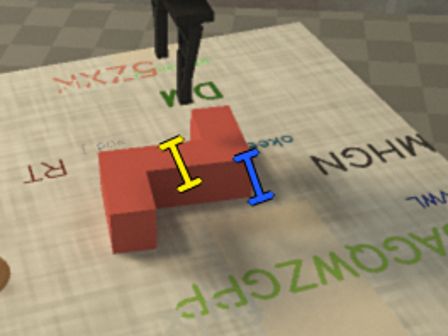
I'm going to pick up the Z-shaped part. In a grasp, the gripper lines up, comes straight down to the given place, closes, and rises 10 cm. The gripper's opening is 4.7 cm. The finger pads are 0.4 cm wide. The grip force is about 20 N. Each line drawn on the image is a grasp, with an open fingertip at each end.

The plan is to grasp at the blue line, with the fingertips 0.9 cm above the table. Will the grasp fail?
Yes.
